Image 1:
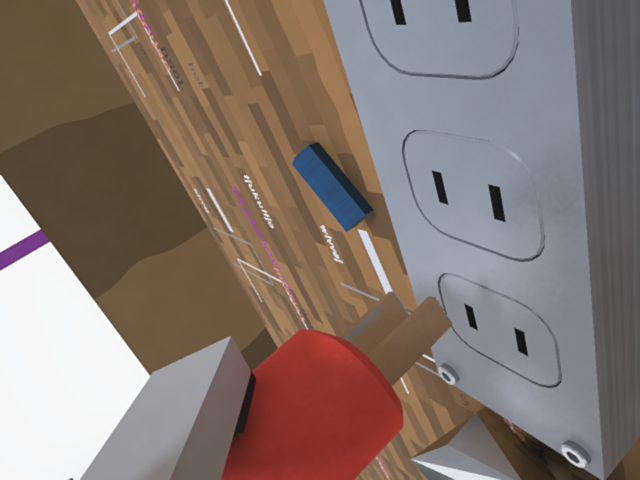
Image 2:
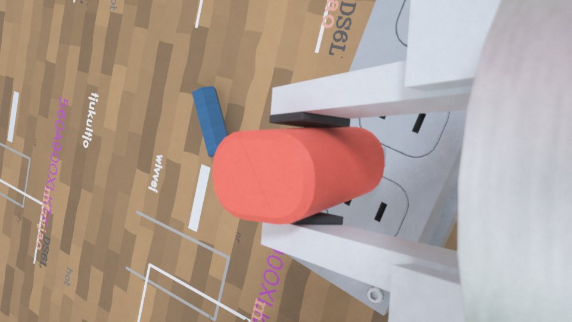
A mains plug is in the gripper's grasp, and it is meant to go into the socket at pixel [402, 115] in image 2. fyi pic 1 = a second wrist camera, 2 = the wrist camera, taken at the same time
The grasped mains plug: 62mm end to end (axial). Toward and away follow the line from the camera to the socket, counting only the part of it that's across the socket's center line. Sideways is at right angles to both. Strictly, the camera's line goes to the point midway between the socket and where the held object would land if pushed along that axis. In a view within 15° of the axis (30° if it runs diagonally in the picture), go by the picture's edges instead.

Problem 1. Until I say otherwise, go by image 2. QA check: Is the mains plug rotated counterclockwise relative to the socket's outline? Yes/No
Yes
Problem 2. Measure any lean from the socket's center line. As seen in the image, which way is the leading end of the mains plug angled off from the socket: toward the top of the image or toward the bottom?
top
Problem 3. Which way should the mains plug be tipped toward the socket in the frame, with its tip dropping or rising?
dropping
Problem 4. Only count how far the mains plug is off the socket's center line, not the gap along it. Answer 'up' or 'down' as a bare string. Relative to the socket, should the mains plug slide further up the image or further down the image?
up
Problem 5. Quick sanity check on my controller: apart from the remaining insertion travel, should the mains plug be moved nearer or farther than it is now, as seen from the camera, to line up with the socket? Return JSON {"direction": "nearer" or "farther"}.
{"direction": "nearer"}
